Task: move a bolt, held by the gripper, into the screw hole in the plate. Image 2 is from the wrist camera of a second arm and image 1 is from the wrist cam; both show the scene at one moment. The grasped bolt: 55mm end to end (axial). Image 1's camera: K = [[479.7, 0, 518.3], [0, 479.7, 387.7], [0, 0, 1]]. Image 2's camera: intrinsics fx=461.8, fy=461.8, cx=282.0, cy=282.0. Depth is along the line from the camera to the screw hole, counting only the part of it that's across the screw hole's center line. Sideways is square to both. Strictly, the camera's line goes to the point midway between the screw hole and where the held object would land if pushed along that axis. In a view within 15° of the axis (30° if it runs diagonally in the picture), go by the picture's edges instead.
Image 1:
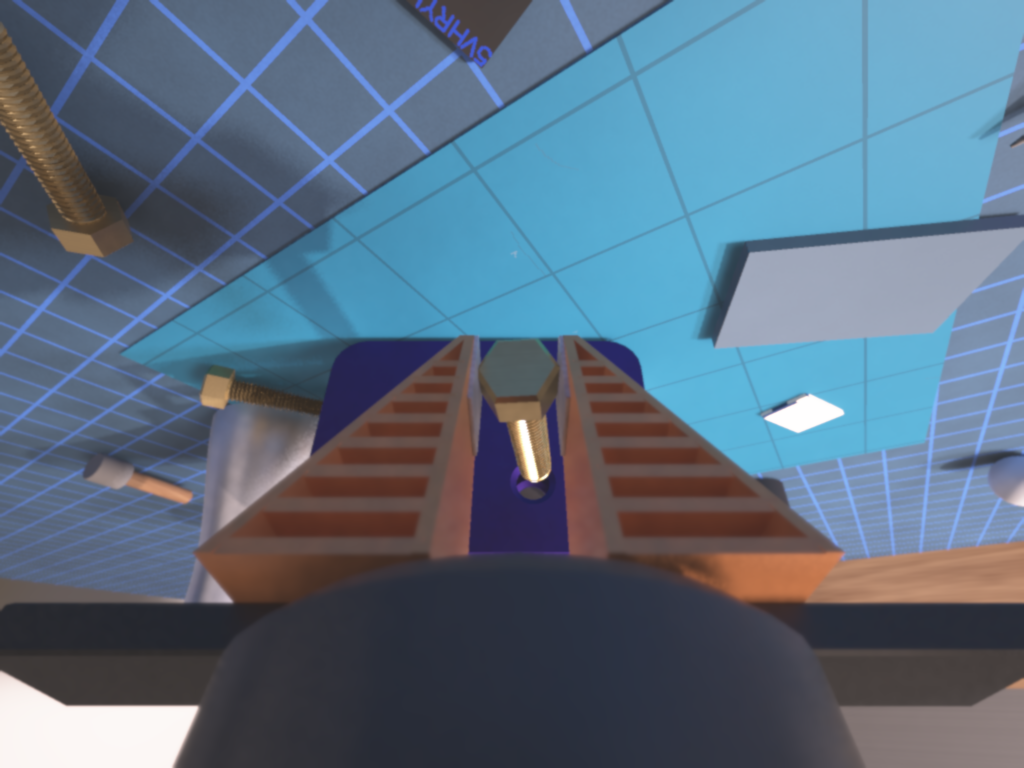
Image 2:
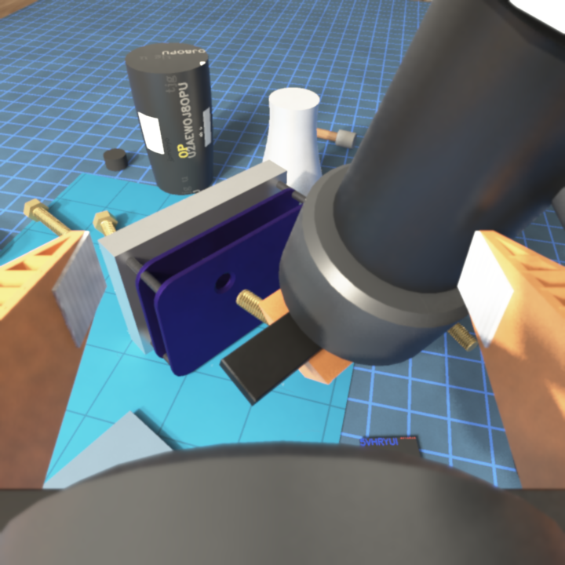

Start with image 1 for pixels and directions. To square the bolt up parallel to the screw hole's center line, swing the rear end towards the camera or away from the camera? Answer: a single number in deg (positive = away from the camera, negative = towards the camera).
1
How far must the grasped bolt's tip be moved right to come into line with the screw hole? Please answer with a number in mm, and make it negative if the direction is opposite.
0
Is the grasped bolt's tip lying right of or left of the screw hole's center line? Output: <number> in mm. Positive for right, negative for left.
0
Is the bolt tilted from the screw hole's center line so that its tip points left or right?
Right
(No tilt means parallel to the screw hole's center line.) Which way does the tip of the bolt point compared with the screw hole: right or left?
Right
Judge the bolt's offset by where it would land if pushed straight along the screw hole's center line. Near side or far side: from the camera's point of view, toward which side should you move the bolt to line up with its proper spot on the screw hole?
Far side
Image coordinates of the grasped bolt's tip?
x=534, y=466
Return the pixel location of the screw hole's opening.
x=533, y=481
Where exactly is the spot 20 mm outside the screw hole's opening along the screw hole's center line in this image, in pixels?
x=534, y=457
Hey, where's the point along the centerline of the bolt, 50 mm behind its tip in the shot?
x=518, y=379
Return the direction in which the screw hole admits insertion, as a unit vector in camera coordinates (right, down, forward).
[0.00, 0.53, 0.85]
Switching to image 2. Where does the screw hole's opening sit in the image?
x=225, y=282
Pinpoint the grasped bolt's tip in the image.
x=242, y=296
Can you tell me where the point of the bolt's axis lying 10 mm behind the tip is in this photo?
x=256, y=306
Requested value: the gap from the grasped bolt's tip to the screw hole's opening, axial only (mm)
16 mm
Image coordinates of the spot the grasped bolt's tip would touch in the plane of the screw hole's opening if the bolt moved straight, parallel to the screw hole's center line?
x=224, y=281
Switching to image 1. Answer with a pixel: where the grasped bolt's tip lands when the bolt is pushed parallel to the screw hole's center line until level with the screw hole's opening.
x=533, y=484
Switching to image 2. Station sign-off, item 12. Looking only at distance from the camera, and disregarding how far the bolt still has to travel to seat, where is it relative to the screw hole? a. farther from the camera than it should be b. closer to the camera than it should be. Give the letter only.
b
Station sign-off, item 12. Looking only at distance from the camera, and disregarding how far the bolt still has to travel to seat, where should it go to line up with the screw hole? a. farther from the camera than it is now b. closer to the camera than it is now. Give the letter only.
a
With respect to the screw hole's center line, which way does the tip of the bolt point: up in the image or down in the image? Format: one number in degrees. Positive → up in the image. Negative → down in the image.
-5
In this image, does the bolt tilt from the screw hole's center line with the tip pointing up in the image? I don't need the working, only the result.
No
